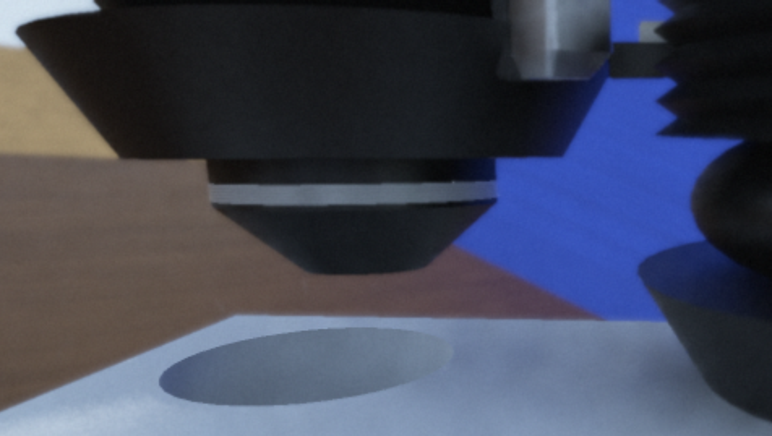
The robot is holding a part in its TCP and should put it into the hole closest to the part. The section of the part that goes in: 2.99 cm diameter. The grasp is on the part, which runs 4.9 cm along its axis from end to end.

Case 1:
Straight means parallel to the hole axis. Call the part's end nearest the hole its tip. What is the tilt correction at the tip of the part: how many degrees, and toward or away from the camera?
2.8° away from the camera

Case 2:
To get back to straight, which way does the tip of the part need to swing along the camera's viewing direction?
Away from the camera

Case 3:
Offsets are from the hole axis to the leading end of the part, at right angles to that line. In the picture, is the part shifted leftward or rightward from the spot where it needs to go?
It's shifted rightward.

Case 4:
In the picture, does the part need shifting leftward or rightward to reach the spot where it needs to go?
It needs shifting leftward.

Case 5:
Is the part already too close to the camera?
No

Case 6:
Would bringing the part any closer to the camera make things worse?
No

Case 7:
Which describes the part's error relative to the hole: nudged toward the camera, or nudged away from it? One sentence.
It's nudged away from the camera.
